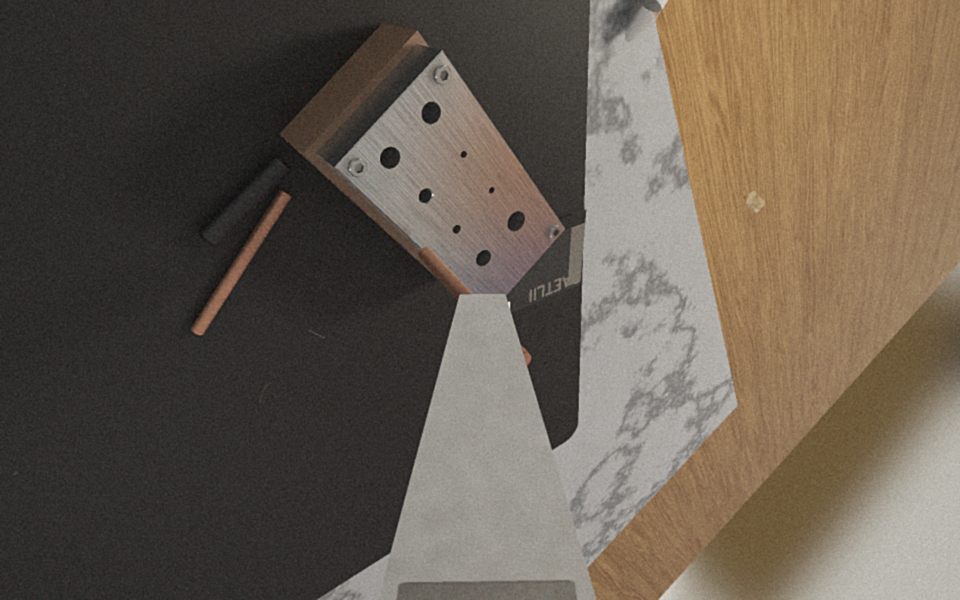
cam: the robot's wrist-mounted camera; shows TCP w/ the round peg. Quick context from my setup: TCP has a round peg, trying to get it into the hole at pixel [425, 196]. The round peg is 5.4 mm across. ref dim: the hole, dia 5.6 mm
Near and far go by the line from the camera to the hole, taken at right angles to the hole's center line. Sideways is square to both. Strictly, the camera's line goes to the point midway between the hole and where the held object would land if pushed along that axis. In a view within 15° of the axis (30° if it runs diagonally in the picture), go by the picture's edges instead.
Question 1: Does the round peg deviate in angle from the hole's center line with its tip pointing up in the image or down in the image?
Up
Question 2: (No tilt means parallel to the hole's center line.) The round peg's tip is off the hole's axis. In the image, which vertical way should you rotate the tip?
Down
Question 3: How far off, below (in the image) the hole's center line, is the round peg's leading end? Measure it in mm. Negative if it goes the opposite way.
+17.7
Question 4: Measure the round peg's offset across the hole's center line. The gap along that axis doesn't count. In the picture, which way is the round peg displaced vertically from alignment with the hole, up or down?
Down
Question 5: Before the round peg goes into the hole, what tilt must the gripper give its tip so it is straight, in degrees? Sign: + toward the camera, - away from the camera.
+2°
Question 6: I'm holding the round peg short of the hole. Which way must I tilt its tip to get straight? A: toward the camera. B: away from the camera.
A
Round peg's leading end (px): (424, 253)
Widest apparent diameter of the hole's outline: 15 px
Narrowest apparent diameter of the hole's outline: 12 px
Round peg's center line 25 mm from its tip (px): (454, 285)
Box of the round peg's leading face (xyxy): [418, 246, 431, 259]
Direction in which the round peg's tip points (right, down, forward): [-0.48, -0.50, 0.72]
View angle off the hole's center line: 34°
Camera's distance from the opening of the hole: 21.0 cm
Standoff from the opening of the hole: 9.6 mm
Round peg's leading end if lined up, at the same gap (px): (438, 204)
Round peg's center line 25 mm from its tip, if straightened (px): (459, 281)
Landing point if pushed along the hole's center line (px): (413, 243)
